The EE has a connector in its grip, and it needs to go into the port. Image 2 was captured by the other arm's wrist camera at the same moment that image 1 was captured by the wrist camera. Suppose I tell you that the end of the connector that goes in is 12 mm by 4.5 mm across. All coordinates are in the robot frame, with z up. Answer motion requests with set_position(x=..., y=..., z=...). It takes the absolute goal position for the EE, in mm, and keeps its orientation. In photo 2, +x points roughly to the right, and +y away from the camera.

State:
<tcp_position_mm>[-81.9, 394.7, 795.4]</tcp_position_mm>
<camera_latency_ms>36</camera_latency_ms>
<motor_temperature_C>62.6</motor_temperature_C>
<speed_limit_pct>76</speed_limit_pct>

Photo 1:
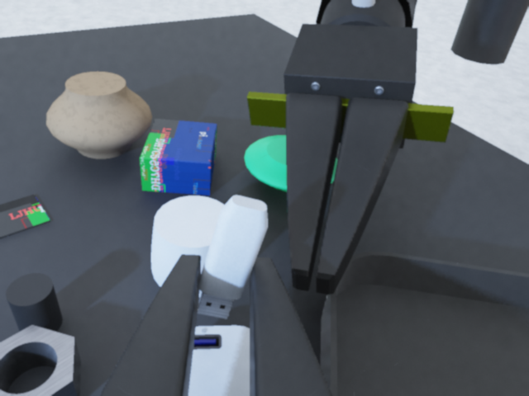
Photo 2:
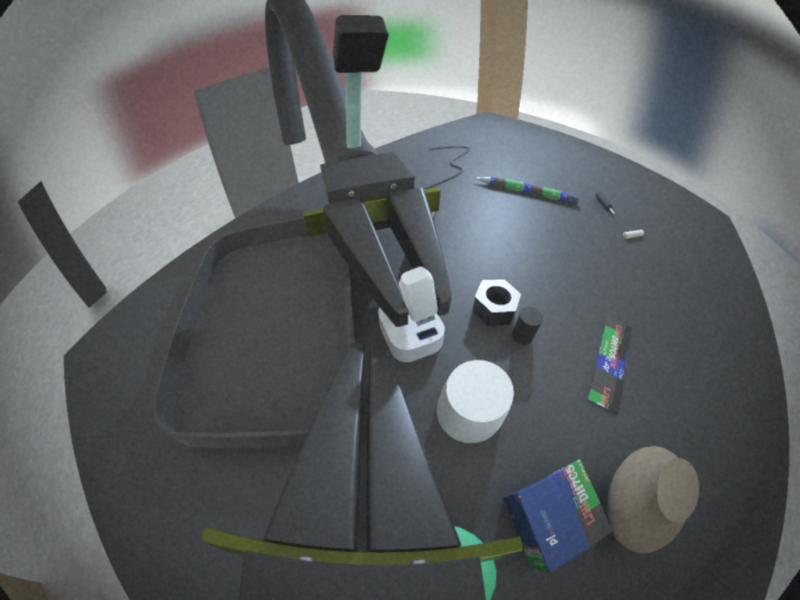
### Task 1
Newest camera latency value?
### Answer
36 ms
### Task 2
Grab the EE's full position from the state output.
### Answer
[-81.9, 394.7, 795.4]
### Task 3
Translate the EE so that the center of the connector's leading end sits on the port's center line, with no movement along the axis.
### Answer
set_position(x=-80.1, y=397.2, z=795.4)
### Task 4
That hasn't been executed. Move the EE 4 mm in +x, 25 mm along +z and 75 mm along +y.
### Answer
set_position(x=-77.9, y=469.7, z=820.4)
